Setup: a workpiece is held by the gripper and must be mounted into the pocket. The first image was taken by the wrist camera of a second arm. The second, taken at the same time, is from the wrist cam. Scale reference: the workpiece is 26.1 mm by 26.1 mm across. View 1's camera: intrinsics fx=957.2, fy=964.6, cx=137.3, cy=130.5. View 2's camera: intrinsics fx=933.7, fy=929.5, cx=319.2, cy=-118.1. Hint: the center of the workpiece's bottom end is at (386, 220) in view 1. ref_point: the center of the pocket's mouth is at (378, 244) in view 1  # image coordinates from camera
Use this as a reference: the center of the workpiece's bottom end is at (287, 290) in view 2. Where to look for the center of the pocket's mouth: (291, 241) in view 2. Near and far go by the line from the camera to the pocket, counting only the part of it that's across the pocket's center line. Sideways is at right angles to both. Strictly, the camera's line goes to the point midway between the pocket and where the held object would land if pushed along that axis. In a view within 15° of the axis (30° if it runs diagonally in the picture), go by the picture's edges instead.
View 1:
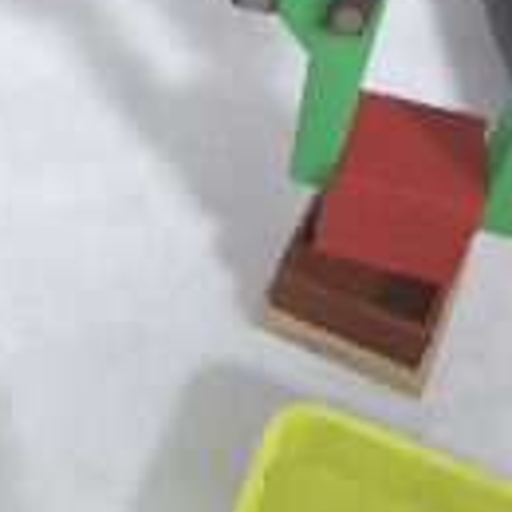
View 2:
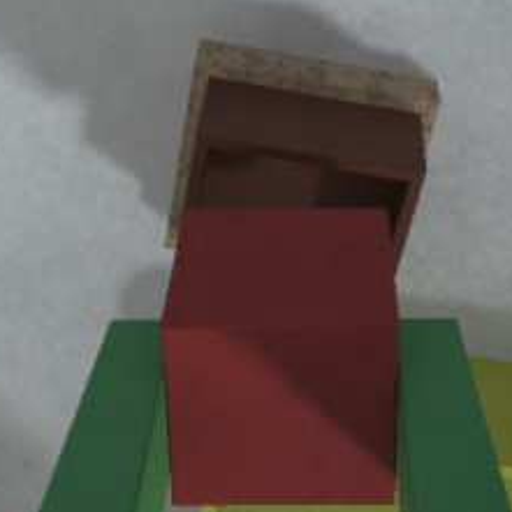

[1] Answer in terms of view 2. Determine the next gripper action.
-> Tilt the workpiece's rear end 6.0° away from the viewer, pivoting on its leading end. Twist it 11.1° clockwise, as seen from its rear end. Then slide it straight in.
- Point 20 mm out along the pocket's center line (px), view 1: (399, 183)
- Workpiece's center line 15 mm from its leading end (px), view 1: (406, 166)
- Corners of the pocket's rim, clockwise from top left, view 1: (336, 172), (463, 222), (425, 326), (289, 268)
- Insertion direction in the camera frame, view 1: [-0.02, 0.67, 0.74]
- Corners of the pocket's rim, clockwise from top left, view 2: (208, 146), (409, 181), (367, 327), (181, 296)
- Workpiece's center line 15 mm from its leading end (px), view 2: (283, 379)
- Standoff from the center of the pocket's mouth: 8.6 mm
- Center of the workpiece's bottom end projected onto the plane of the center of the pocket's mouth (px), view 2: (291, 242)
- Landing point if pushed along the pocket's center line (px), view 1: (377, 245)
